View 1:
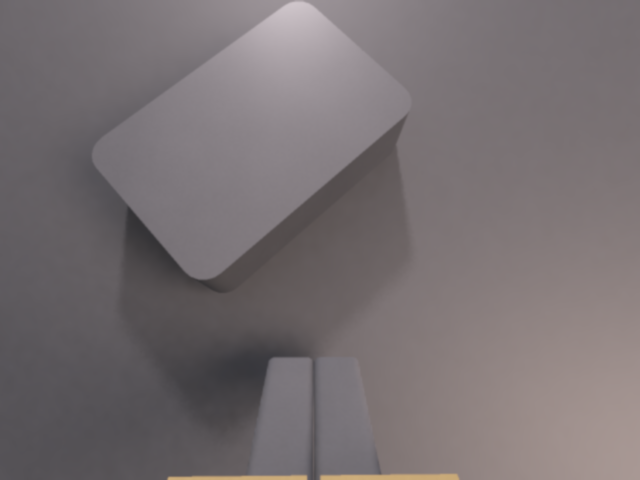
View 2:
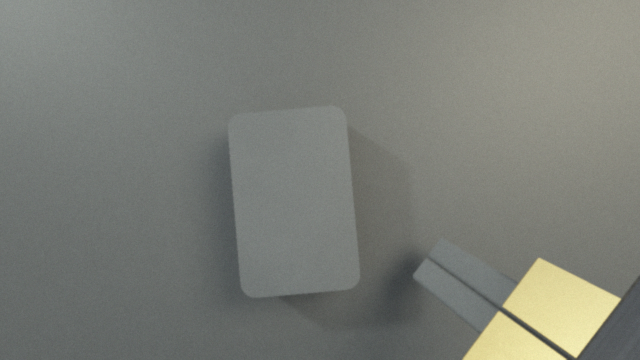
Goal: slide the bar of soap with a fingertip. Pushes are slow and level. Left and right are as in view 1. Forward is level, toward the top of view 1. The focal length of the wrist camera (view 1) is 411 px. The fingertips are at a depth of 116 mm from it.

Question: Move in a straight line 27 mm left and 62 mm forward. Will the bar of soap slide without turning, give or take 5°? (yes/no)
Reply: no

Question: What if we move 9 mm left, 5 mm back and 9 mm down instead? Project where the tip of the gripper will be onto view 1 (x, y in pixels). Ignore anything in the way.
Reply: (284, 398)

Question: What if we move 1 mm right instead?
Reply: (316, 381)

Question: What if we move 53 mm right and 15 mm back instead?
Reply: (507, 437)

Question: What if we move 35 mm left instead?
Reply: (188, 381)
